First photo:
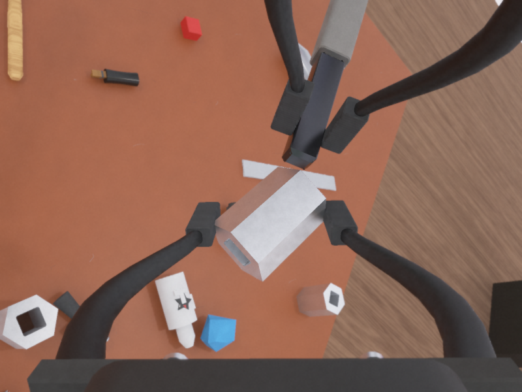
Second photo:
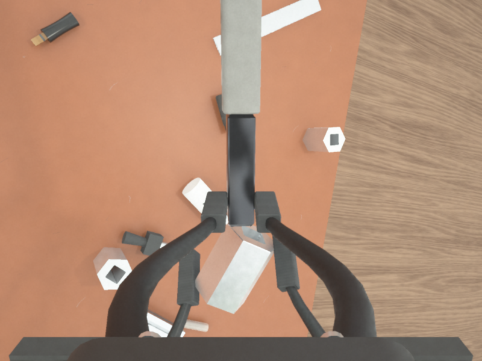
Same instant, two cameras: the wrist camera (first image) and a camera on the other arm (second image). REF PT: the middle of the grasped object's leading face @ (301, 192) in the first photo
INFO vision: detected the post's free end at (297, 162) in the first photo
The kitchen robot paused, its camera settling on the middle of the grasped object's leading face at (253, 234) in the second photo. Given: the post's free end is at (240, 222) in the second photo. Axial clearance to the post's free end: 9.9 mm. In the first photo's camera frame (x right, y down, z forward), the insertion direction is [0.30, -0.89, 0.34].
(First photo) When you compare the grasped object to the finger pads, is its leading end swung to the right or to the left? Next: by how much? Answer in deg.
Right, 44 degrees

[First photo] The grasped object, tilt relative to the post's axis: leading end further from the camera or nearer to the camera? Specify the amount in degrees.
Further, 7 degrees

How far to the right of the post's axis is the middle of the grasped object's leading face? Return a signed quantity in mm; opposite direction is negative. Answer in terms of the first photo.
5.8

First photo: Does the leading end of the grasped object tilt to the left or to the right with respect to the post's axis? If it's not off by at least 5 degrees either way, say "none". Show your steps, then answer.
Leading end at (301, 192)
30 mm back along its center line: (253, 237)
If it were straight, that would be at (282, 256)
The difference has a component of 33.2 px to the left
At about 2.42 px/mm, that's 33.2 / 2.42 = 13.7 mm
Its rear end leans asin(13.7 / 30) = 27° that way, so its leading end points to the right
Answer: Right

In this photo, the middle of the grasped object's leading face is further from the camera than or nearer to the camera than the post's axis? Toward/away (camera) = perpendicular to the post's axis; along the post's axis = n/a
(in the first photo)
Further

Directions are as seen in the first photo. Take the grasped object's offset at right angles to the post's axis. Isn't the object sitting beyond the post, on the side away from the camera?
Yes
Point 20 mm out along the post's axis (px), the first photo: (284, 203)
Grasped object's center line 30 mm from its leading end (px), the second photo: (227, 279)
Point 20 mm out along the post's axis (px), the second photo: (240, 258)
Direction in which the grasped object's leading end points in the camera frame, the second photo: [0.47, -0.85, -0.23]
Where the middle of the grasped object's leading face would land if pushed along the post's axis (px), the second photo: (253, 217)
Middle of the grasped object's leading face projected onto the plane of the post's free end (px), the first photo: (307, 173)
